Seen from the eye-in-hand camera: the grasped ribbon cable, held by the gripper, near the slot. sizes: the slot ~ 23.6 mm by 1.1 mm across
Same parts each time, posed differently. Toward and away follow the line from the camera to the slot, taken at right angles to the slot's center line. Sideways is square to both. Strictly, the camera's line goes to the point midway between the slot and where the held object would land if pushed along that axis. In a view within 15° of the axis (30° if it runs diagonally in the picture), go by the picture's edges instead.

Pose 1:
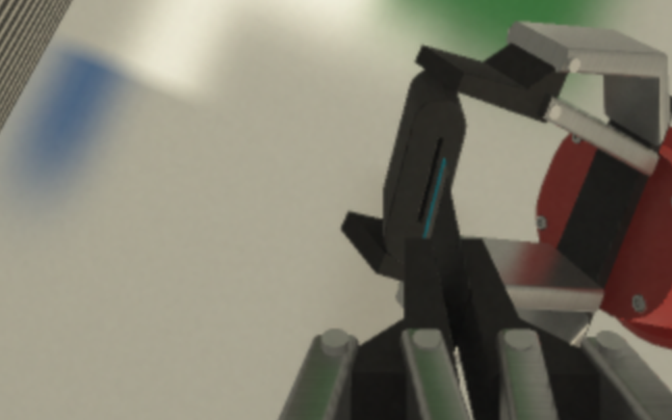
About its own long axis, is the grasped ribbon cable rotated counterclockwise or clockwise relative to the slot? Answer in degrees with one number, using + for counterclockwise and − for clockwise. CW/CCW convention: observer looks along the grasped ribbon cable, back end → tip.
0

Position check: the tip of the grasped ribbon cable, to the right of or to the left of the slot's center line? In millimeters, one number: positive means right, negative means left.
0

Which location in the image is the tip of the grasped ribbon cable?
(433, 202)

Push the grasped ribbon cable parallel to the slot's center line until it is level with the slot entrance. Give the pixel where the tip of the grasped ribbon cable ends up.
(429, 180)

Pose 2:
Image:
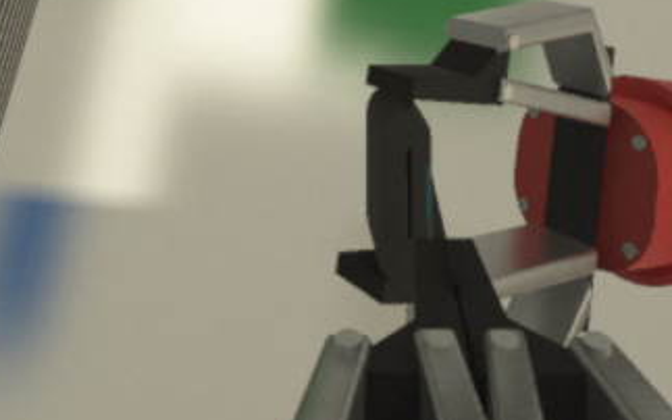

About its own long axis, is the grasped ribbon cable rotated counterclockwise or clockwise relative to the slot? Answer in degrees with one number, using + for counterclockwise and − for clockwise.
0

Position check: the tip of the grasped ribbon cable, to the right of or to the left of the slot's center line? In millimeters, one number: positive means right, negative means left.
3

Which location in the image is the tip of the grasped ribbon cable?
(429, 210)

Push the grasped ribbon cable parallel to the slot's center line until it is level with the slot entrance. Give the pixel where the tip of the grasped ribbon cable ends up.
(419, 190)

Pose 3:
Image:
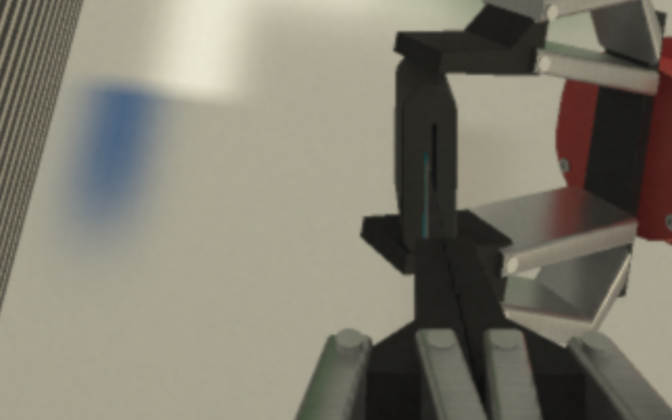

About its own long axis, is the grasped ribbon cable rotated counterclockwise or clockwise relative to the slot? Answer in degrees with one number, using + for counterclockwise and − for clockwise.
0

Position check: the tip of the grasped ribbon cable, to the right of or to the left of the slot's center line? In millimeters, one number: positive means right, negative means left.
-4

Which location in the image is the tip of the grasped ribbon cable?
(425, 195)

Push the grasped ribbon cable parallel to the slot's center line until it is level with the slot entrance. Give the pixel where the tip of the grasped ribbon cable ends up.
(422, 185)

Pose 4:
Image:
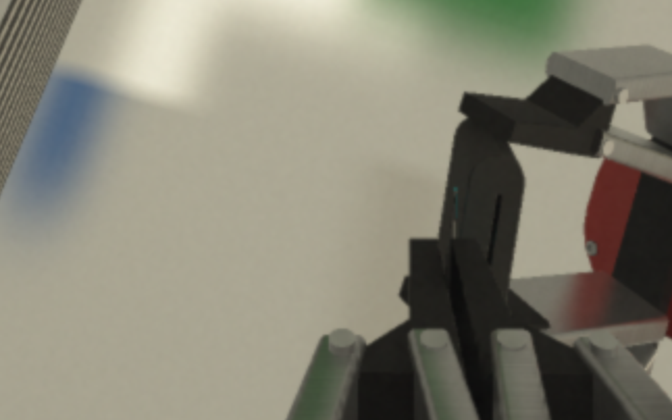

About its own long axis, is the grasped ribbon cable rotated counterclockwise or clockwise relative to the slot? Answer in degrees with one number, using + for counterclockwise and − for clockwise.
7

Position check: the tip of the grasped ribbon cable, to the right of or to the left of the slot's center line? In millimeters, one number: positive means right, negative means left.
-9

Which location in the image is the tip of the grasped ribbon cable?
(454, 236)

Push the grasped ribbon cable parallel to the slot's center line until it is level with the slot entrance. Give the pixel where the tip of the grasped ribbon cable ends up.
(453, 230)

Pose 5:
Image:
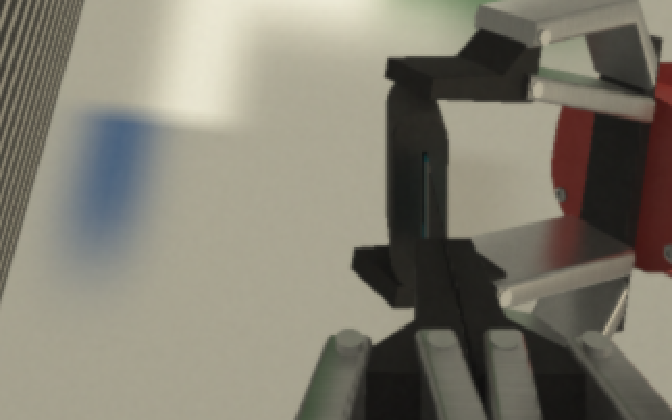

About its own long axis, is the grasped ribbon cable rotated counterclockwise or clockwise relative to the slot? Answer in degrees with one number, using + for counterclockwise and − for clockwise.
0

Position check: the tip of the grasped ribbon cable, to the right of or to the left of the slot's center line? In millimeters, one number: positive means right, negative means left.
0

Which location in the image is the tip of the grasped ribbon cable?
(425, 200)

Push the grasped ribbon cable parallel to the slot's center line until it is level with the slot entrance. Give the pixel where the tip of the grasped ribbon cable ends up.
(424, 197)

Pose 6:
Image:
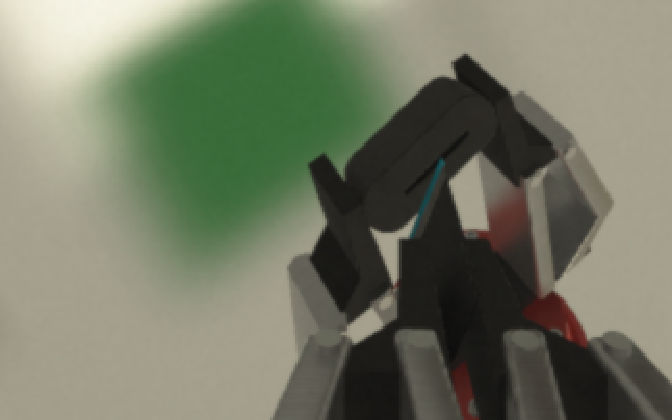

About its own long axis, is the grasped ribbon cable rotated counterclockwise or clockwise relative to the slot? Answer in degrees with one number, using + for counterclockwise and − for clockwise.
28

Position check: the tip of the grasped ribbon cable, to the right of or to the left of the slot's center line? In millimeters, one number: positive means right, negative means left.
-7

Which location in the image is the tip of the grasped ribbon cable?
(424, 200)

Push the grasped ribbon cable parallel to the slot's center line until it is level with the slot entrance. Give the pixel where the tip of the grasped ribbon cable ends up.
(412, 185)

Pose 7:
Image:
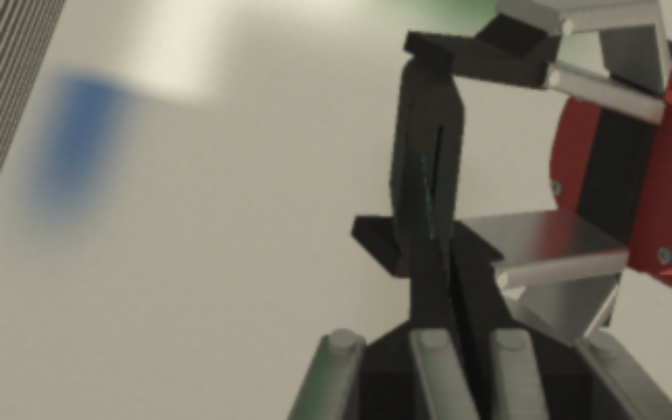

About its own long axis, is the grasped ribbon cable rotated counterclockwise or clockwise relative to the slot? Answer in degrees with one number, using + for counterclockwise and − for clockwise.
12

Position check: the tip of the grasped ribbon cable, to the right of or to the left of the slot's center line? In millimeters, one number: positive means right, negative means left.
-3

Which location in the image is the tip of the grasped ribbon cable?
(428, 200)

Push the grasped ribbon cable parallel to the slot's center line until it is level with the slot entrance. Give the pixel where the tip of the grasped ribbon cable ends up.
(427, 198)

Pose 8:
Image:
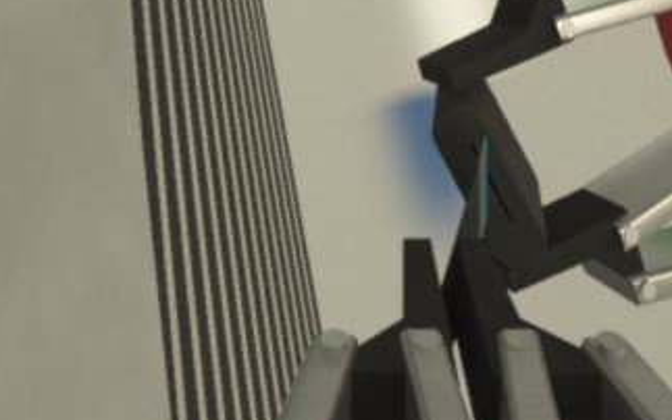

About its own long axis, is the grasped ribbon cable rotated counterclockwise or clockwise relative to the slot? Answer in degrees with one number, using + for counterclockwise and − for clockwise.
-28

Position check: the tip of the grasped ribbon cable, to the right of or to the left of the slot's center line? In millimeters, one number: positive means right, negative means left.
-1

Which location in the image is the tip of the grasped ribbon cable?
(485, 177)

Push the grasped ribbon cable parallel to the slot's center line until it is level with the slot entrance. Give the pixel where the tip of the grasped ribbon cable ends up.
(485, 172)
